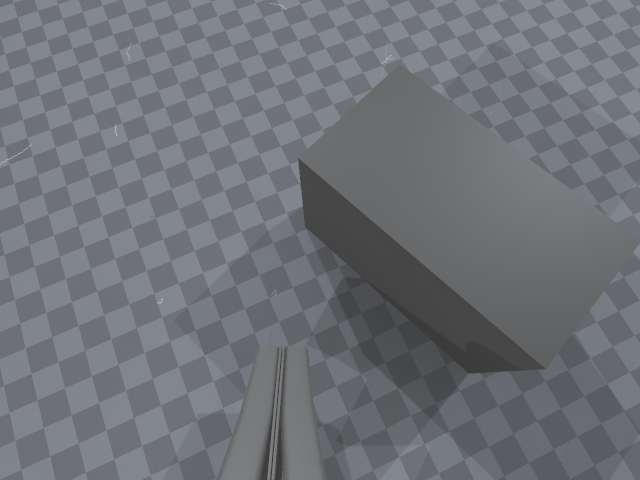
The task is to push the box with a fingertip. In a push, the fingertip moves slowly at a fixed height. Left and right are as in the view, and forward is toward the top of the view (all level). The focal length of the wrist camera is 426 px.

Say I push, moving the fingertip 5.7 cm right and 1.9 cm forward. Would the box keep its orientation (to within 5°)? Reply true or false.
false

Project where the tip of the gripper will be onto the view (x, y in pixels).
(484, 297)

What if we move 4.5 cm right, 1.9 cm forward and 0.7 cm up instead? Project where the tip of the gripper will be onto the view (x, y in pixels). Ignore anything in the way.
(450, 290)
